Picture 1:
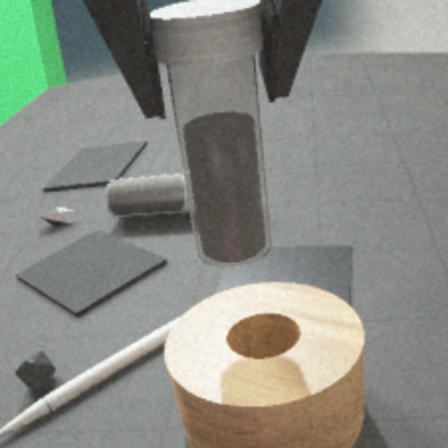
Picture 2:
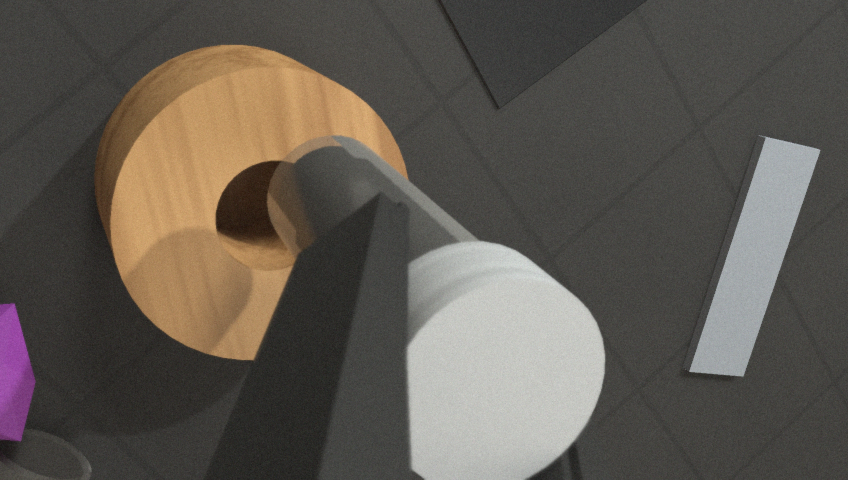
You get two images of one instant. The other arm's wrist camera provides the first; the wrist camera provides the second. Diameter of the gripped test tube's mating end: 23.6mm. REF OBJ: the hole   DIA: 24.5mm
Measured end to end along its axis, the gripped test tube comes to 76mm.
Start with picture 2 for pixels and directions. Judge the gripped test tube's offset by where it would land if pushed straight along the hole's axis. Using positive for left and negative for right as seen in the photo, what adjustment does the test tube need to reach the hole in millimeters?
+4.4 mm
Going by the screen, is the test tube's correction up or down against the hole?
The correction is down on the screen.
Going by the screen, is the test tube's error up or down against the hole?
The error is up on the screen.
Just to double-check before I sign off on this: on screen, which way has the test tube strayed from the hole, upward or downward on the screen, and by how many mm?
Upward, 11.6 mm
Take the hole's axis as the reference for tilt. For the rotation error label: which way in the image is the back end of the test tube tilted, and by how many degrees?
Left, 2°
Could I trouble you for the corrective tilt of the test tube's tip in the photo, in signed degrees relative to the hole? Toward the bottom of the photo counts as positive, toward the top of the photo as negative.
+2°
